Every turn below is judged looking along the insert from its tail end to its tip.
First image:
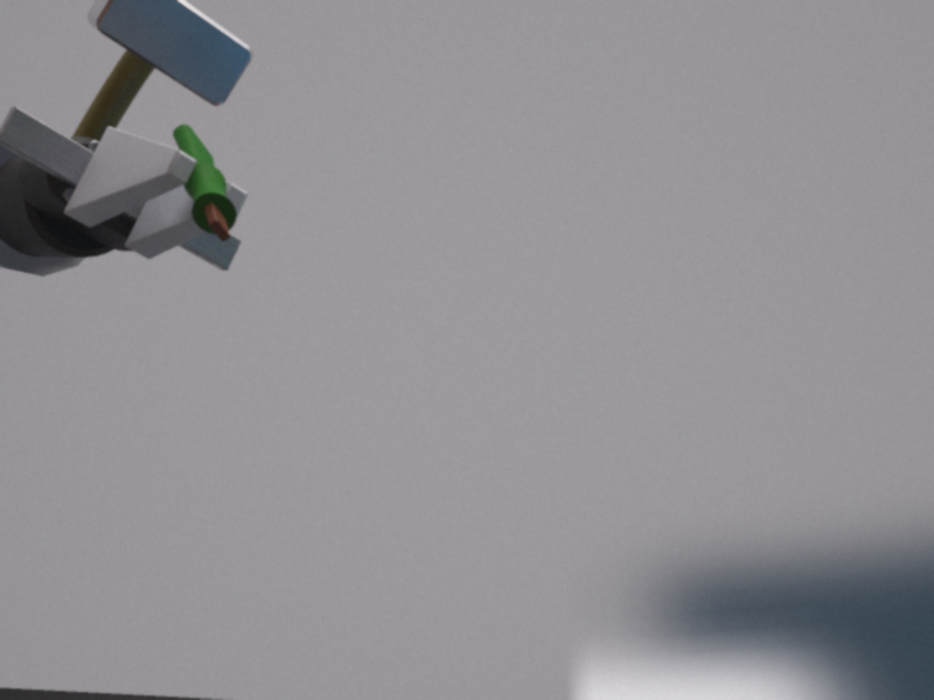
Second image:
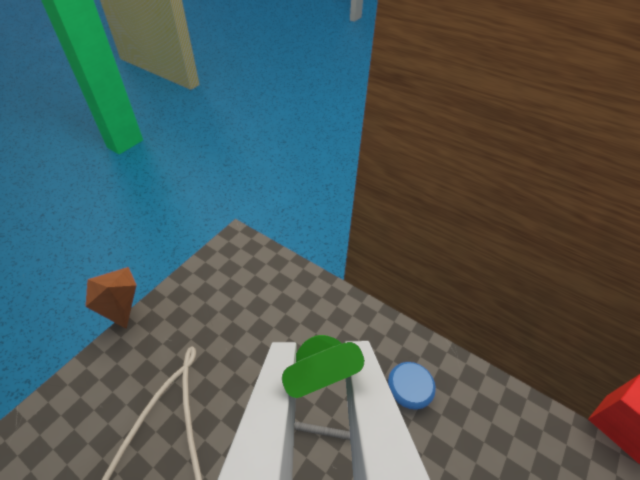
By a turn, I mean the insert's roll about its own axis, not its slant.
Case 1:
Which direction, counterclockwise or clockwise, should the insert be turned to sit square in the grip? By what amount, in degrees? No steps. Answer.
clockwise, 21°
